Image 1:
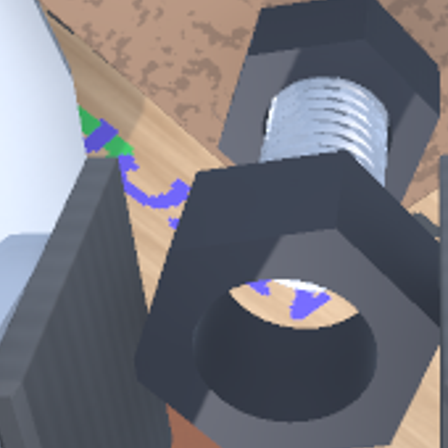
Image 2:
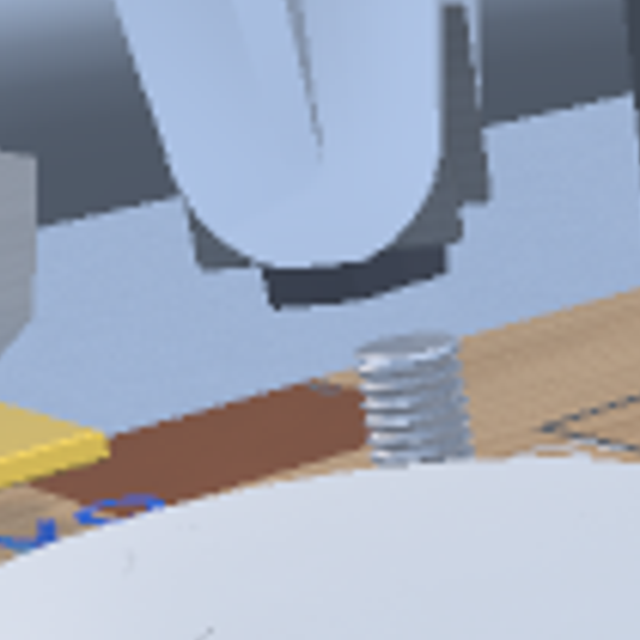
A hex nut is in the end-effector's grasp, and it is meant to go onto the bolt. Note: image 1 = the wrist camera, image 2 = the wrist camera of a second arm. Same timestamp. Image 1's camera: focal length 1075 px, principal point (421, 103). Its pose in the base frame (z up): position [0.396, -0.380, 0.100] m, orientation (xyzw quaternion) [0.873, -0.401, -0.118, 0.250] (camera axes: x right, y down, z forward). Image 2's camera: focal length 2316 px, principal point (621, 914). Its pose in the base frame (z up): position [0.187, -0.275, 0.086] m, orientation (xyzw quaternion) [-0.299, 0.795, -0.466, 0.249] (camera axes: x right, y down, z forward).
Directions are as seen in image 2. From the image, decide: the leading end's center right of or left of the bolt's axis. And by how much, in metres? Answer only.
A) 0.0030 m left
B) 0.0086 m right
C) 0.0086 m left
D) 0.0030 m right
A
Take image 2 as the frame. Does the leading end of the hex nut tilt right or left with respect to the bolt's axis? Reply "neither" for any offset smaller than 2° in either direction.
Right
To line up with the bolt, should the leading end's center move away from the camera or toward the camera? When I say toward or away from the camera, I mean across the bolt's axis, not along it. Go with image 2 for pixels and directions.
Toward
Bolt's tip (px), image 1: (311, 242)
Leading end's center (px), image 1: (300, 263)
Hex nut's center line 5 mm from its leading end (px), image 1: (291, 314)
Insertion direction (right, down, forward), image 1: [0.01, -0.53, 0.85]
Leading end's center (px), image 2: (361, 283)
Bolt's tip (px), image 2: (405, 344)
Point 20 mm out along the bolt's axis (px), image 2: (368, 114)
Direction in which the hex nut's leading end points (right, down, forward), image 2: [0.18, 0.88, 0.43]
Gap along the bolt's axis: 0.0059 m
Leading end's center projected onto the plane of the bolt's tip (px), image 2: (372, 348)
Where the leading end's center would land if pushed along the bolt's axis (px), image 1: (309, 207)
